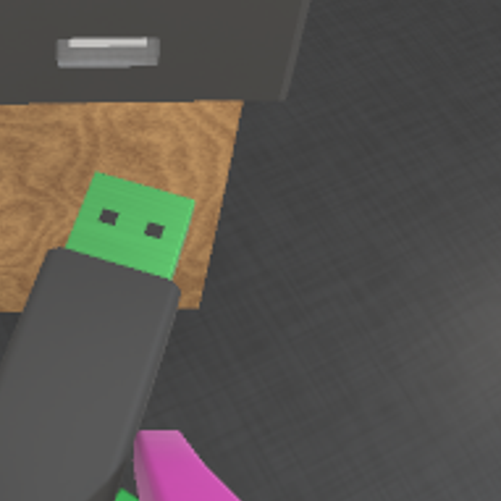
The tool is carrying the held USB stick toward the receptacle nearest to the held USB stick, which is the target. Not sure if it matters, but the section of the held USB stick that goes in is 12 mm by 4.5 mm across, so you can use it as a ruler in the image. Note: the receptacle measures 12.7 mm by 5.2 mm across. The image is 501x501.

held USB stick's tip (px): (143, 195)
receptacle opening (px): (108, 52)
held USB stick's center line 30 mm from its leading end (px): (59, 426)
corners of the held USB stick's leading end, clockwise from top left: (95, 169), (196, 198), (191, 221), (93, 192)
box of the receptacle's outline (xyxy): [56, 37, 160, 67]
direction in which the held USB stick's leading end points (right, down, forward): [0.33, -0.81, 0.49]

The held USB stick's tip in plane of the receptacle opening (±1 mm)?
no
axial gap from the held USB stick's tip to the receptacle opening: 18.8 mm
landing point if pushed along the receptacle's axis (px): (134, 73)
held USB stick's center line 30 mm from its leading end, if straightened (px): (158, 444)

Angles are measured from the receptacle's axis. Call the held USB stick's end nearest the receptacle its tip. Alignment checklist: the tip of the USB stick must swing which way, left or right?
left

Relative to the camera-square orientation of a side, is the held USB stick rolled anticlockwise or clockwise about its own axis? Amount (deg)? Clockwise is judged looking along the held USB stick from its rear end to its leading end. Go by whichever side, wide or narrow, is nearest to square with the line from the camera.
anticlockwise, 6°

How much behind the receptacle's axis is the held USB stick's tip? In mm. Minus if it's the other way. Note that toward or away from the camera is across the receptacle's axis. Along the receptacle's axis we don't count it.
4.2

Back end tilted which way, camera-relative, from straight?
Toward the camera.

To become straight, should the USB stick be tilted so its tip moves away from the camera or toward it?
It should be tilted so its tip moves toward the camera.
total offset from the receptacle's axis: 5.2 mm
